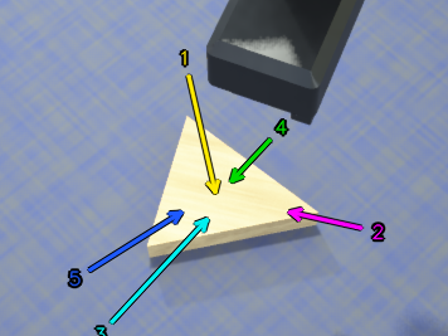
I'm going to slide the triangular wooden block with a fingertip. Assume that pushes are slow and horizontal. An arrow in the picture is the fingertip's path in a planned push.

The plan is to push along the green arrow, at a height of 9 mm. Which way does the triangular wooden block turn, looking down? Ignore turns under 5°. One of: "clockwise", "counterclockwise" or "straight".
straight
